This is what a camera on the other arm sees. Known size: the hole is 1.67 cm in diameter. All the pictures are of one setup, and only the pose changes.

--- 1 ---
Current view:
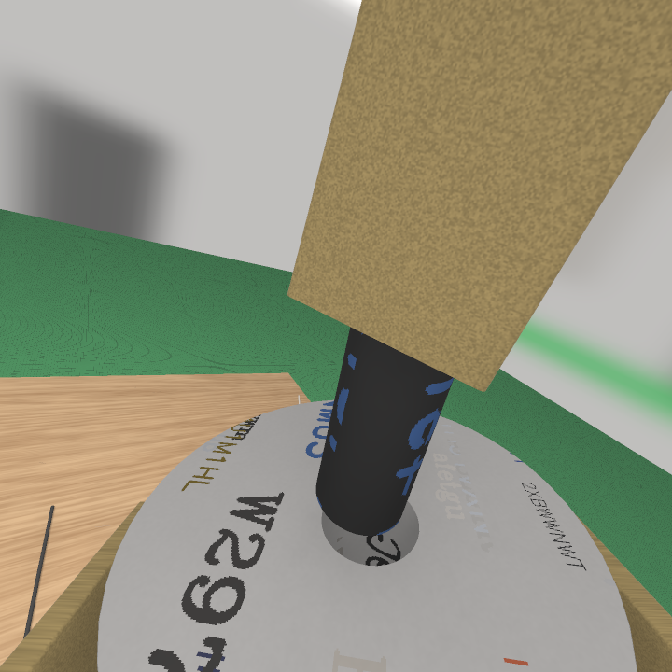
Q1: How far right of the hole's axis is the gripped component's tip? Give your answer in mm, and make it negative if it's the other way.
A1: -1.9
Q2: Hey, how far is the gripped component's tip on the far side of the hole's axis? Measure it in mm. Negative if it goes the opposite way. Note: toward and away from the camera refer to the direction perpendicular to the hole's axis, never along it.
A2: -1.9
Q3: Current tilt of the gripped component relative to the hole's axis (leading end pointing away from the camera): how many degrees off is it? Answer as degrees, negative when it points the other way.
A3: 5
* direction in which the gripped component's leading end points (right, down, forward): [-0.18, 0.90, 0.39]

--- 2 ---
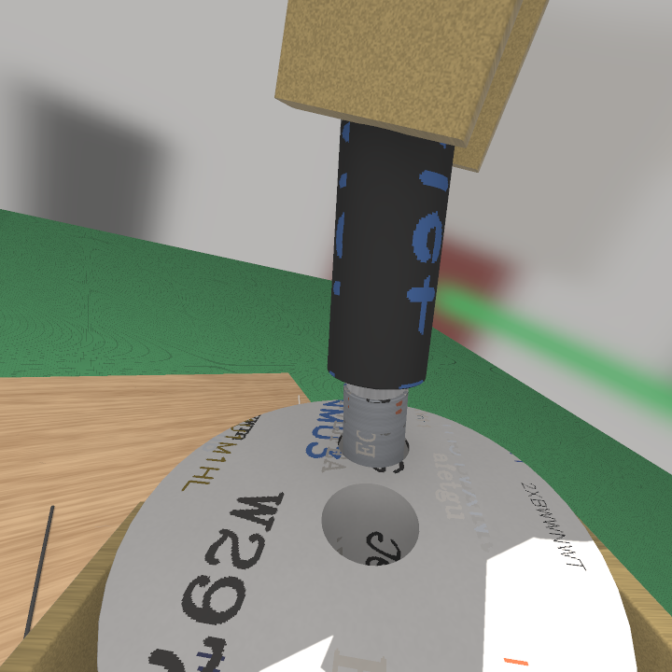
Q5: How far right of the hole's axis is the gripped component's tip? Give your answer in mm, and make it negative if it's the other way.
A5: 0.0
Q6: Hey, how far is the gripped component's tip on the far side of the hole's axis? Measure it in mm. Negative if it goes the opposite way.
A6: -0.1
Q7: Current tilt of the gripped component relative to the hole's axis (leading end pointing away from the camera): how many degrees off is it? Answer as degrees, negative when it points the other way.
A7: -5
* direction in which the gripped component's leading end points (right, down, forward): [-0.06, 0.97, 0.21]

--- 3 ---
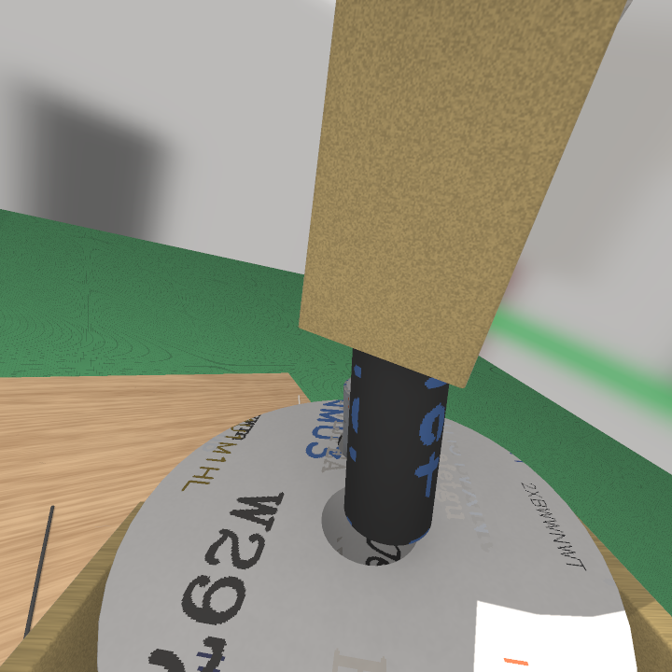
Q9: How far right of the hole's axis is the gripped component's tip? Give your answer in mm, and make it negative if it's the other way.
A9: 2.8
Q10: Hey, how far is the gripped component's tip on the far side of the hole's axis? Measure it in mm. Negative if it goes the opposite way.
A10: -1.0
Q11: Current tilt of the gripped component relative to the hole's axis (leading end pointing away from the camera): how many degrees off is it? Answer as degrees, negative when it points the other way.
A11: -5
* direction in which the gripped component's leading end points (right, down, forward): [-0.04, 0.97, 0.22]

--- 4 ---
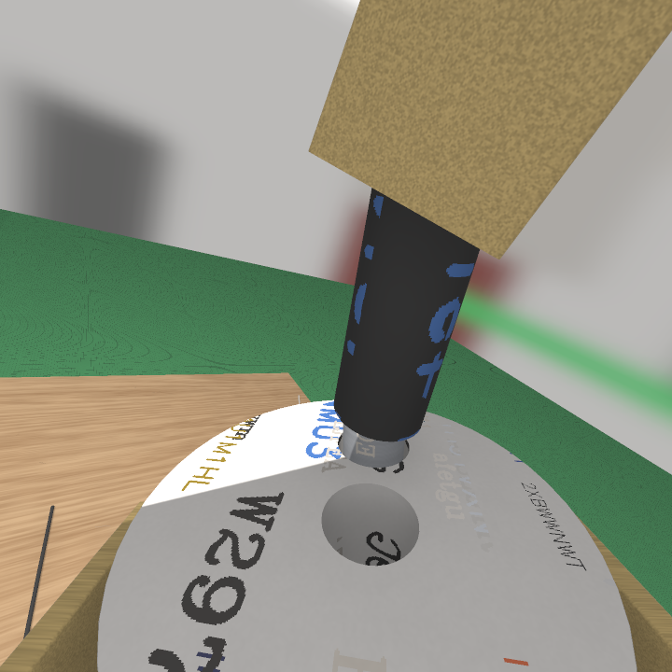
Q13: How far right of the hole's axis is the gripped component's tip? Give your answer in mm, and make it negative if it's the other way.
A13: 0.5
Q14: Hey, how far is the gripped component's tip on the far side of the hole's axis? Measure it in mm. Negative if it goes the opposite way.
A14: 2.3
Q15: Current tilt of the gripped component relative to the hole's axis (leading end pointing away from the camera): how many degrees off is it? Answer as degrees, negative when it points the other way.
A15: 7
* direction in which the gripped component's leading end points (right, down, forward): [-0.15, 0.90, 0.42]

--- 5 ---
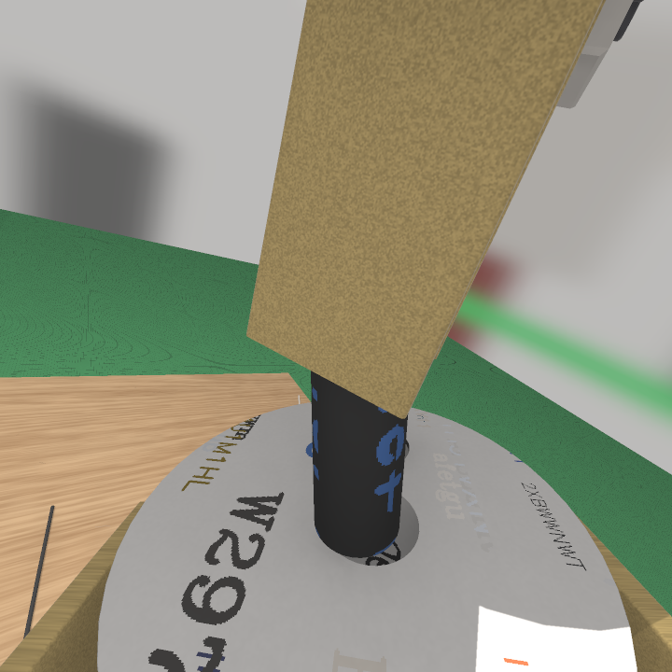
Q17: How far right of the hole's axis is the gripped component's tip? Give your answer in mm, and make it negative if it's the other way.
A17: -2.2
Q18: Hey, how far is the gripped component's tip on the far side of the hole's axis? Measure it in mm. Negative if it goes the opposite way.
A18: -1.2
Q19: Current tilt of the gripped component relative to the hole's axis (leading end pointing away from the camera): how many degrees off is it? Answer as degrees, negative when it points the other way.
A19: 0
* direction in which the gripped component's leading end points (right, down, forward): [0.00, 0.95, 0.30]

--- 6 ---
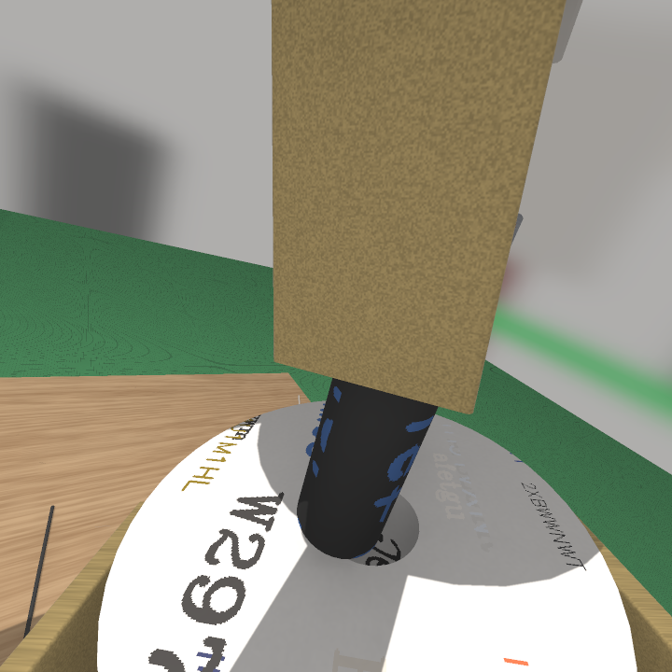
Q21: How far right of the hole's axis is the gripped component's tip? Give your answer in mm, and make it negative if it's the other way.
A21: -5.2
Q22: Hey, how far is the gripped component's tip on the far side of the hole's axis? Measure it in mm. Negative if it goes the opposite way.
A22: -2.0
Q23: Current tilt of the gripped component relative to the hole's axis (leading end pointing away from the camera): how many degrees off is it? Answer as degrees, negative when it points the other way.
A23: 5
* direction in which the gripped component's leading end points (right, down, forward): [-0.24, 0.89, 0.39]

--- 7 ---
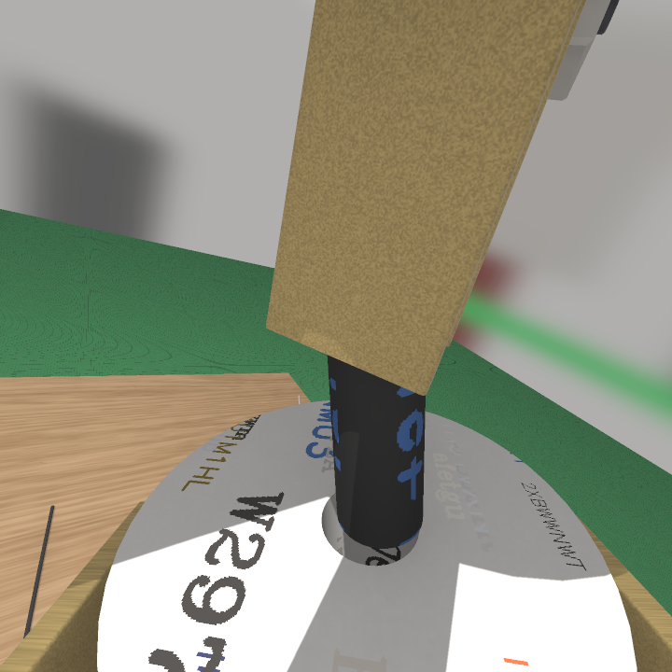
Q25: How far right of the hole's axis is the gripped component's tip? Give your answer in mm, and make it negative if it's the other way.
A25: 1.6
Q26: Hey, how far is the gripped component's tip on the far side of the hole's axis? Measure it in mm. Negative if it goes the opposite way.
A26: -0.4
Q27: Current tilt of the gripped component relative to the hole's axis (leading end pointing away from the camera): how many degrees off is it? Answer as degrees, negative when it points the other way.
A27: -2
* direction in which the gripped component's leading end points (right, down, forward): [0.05, 0.97, 0.25]

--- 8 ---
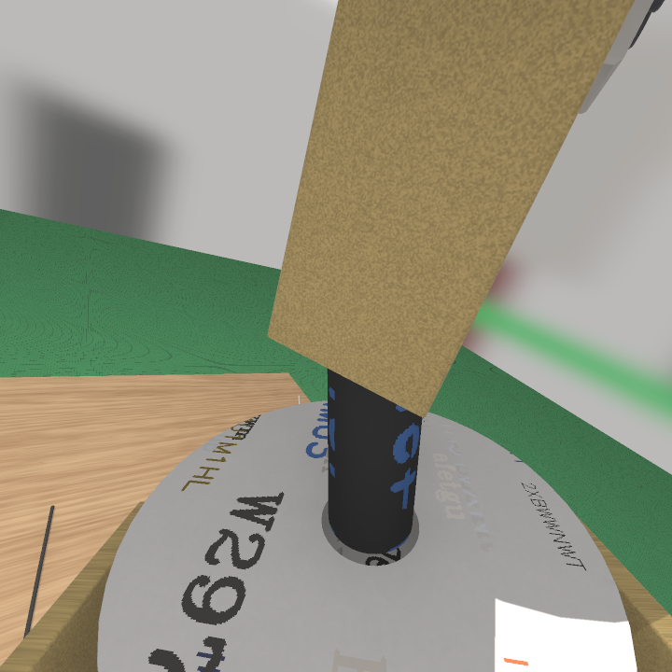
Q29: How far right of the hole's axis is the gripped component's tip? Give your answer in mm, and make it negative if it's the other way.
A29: 0.0
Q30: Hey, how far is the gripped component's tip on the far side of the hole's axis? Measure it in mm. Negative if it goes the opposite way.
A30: 0.0
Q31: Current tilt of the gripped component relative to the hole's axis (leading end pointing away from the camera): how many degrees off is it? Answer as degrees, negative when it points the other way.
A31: 0
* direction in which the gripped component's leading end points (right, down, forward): [0.00, 0.95, 0.30]
